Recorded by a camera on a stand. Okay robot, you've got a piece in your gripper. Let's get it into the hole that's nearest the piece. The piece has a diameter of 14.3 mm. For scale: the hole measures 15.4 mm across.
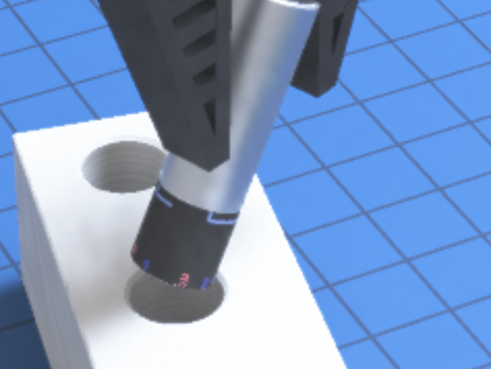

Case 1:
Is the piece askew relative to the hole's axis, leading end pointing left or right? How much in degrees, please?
Left, 22 deg

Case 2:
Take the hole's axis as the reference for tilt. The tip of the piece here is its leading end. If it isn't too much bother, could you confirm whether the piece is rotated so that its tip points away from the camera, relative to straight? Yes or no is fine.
No
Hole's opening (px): [176, 291]
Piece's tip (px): [171, 270]
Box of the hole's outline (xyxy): [129, 261, 223, 321]
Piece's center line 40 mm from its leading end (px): [256, 45]
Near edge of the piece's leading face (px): [176, 287]
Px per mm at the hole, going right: 6.2
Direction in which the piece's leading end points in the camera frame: [-0.35, 0.92, 0.19]
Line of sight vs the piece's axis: 71 deg
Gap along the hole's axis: 3 mm
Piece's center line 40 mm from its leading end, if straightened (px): [164, 65]
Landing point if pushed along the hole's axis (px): [171, 285]
